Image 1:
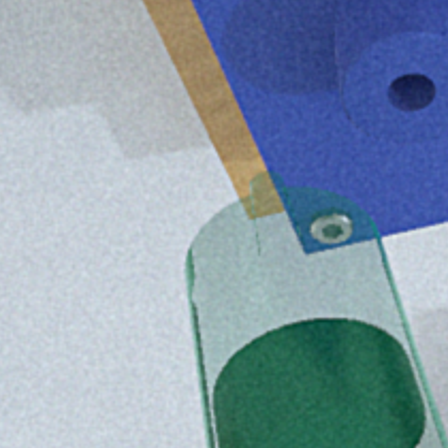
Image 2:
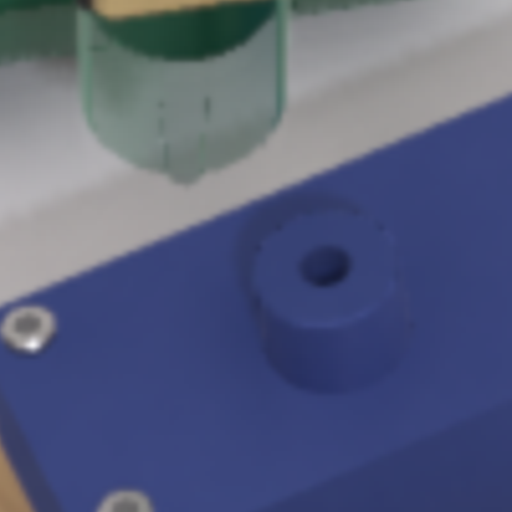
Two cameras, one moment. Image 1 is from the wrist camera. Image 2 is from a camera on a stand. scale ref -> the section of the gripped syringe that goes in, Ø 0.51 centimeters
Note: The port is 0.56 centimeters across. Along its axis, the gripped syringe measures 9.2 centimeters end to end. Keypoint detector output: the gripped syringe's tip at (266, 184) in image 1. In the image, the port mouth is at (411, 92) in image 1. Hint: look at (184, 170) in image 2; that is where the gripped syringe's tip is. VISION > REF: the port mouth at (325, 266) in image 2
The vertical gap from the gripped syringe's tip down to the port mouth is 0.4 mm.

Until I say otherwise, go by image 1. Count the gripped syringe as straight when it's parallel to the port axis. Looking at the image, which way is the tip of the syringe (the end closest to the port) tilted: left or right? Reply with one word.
left
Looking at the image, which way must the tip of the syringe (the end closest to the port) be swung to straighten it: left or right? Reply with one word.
right
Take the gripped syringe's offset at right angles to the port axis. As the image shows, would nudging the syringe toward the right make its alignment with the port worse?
No
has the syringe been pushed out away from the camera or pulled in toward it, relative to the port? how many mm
pushed out away from the camera, 11.7 mm
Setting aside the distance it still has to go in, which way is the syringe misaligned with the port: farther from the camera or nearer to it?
Farther
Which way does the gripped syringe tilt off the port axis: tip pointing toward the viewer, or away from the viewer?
away
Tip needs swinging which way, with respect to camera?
Toward the camera.
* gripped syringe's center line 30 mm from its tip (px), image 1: (308, 366)
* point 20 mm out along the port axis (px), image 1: (433, 221)
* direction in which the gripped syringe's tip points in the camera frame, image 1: [-0.23, -0.67, 0.71]
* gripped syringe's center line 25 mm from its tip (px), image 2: (183, 32)
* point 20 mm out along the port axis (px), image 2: (304, 143)
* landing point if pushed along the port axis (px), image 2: (184, 172)
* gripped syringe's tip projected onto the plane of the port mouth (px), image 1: (266, 181)
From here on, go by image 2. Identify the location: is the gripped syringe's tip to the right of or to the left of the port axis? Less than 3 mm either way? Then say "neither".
left
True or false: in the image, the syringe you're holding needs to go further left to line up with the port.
False
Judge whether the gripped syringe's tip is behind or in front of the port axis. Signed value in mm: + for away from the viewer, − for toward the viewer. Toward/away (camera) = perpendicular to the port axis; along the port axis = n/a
16.8
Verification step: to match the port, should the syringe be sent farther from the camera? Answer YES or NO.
NO
